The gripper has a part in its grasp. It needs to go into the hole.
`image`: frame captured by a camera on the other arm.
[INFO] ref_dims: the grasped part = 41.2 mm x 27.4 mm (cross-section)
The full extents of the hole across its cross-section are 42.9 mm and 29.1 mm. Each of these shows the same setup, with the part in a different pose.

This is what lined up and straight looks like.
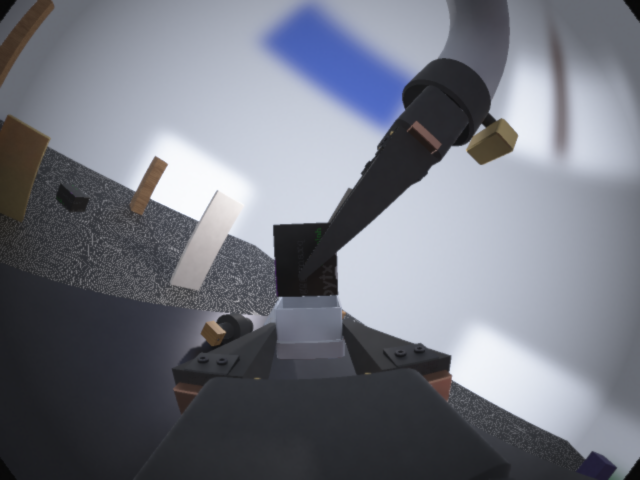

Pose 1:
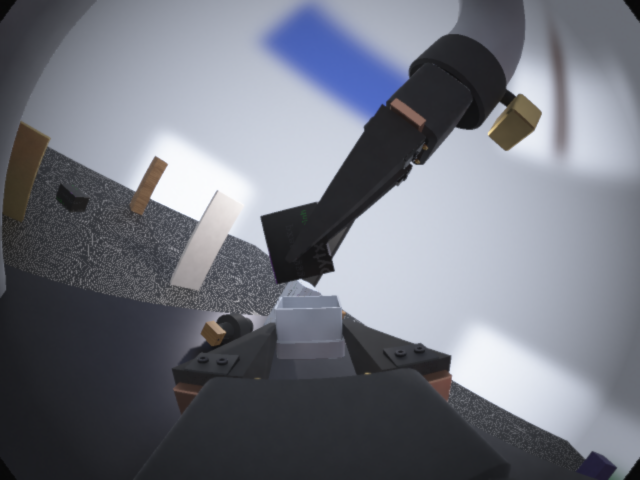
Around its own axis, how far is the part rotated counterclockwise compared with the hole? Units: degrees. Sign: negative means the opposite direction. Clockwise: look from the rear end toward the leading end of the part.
-2
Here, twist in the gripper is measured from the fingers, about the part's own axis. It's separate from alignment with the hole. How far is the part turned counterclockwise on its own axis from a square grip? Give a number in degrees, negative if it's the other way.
+13
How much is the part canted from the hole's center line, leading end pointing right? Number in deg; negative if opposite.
+11
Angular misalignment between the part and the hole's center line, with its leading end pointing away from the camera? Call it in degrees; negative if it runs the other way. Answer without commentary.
-1
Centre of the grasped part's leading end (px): [307, 274]

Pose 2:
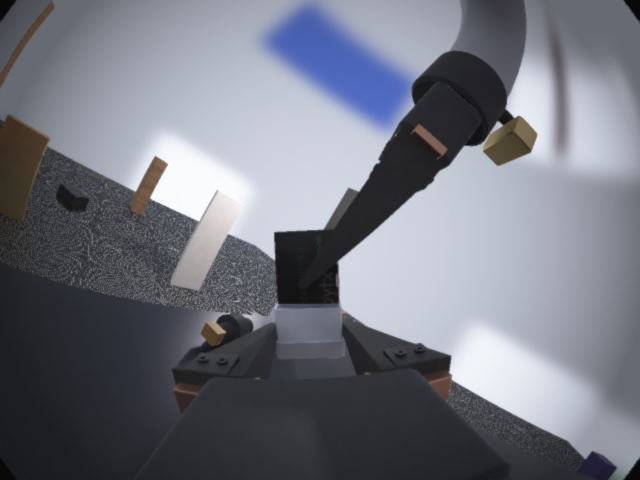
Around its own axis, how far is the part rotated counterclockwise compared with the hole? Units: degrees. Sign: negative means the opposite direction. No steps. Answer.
-6
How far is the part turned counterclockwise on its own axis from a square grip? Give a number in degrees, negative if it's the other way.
0
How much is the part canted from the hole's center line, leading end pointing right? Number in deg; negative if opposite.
0
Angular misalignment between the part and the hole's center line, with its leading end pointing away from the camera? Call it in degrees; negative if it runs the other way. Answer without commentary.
-3
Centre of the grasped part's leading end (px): [310, 299]
